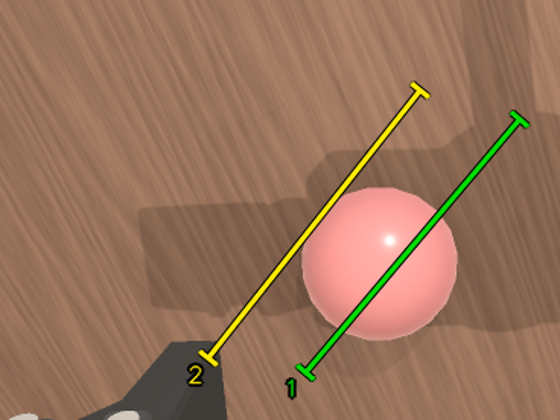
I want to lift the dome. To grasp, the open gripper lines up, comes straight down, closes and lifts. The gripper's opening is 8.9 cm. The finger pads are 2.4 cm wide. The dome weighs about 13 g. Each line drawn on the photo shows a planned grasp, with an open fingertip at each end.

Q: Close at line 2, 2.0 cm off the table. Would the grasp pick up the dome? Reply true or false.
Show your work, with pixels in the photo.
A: Open fingertips: (208, 358) and (420, 90)
Way in: clear.
Between the pads: nothing. They close 0.1 cm short of it.
Answer: false
